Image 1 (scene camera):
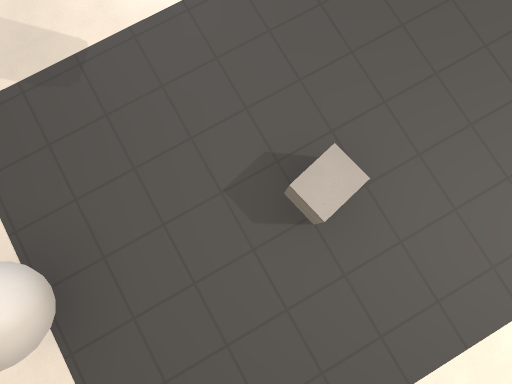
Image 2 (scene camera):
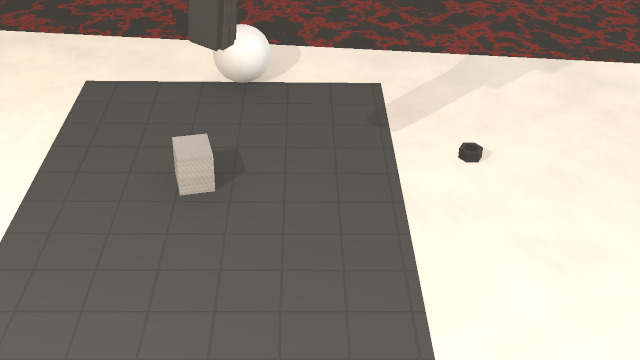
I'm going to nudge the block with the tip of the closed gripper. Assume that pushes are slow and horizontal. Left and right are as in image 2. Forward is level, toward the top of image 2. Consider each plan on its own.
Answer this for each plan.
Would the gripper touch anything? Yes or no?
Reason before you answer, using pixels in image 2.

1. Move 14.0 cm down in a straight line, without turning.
Path of the gripper's tip: [212, 41] to [223, 236]
Height above the table: 12.9 cm to -1.1 cm
After 12.8 cm, a finger hits the table at [232, 232].
Answer: Yes

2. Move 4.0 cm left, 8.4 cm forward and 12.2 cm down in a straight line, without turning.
Path of the gripper's tip: [212, 41] to [181, 149]
Height above the table: 12.9 cm to 0.7 cm
After 12.5 cm, a finger hits the block at [194, 141].
Answer: Yes
